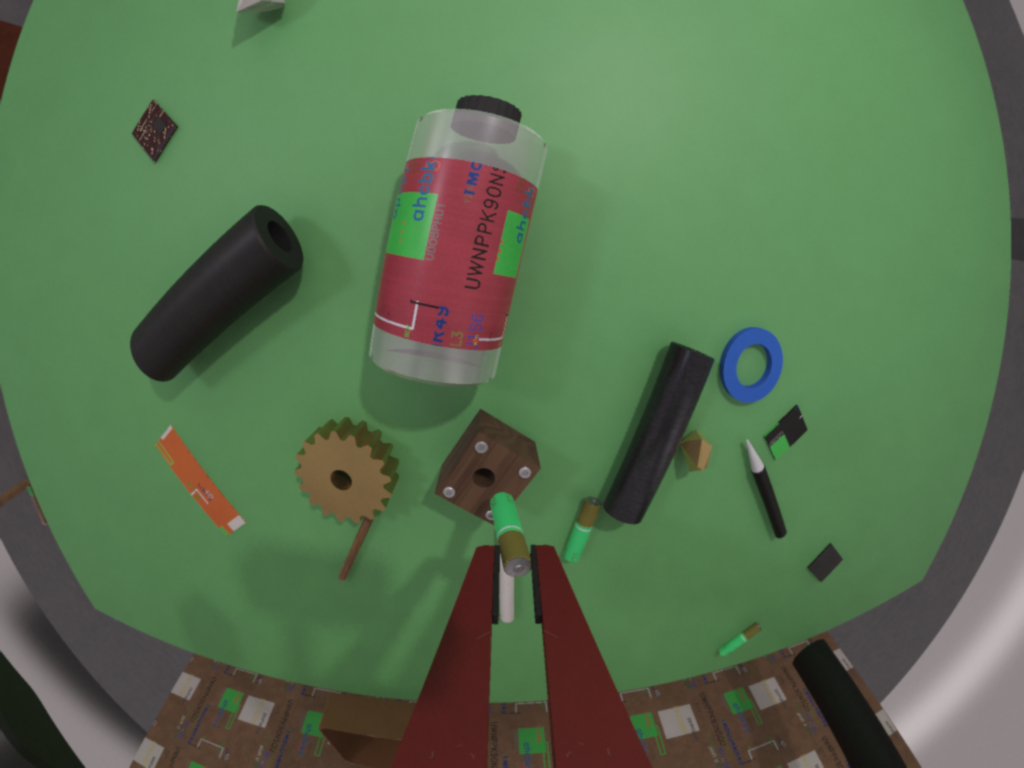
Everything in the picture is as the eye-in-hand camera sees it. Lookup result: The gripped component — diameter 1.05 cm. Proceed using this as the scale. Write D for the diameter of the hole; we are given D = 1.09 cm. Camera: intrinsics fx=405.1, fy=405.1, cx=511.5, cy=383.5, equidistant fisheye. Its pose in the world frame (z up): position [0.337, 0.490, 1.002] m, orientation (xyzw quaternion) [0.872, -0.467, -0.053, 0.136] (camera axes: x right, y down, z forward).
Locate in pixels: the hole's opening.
x=483, y=478

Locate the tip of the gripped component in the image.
x=501, y=501

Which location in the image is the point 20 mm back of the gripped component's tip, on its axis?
x=508, y=528

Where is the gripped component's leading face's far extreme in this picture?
x=501, y=510

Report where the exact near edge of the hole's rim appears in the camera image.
x=483, y=468

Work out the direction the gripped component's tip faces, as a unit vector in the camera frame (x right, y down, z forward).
[-0.15, -0.29, 0.95]

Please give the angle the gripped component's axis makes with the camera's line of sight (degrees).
34

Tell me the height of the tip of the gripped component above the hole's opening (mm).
16

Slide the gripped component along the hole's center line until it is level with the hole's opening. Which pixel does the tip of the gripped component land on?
x=501, y=483

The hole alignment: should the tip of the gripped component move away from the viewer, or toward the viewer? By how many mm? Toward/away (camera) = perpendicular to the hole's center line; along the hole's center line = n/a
3 mm toward

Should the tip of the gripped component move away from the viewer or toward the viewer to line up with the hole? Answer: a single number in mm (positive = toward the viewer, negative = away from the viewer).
3

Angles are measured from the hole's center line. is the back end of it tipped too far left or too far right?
right

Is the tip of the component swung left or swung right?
It's swung left.

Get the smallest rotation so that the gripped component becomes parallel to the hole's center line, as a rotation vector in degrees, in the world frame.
[-6, -4, 0]

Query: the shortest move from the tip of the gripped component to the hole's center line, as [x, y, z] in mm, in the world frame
[-2.0, 8.7, 0.0]

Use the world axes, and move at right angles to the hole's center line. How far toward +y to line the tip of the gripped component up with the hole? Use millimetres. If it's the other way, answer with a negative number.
9
